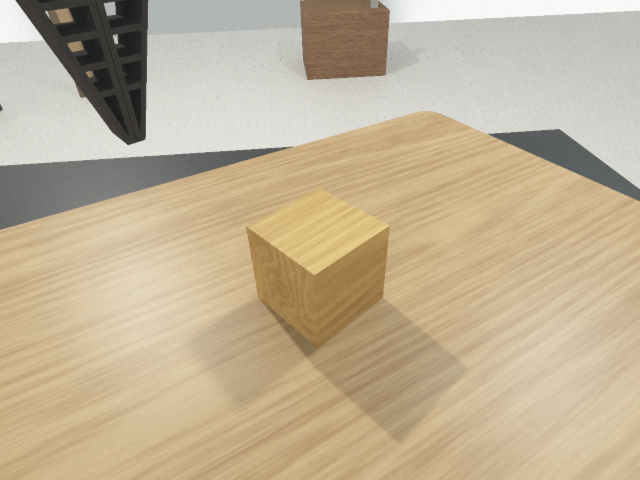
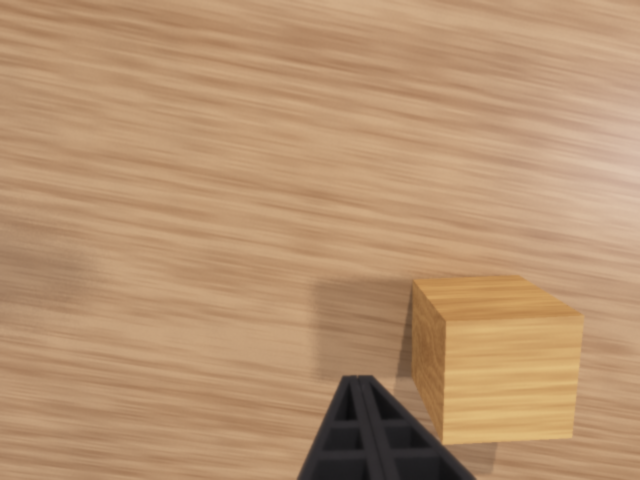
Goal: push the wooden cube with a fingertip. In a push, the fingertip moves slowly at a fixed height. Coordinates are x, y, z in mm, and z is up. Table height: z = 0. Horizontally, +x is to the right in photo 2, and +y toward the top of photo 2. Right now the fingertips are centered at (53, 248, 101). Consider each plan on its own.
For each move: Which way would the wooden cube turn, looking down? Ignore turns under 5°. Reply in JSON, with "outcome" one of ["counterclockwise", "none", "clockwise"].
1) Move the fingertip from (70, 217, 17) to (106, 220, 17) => {"outcome": "none"}
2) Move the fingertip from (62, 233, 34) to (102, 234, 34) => {"outcome": "clockwise"}
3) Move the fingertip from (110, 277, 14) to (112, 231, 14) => {"outcome": "none"}
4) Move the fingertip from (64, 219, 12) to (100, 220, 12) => {"outcome": "none"}
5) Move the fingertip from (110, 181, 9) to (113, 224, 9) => {"outcome": "none"}
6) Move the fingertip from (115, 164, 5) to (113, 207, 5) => {"outcome": "none"}
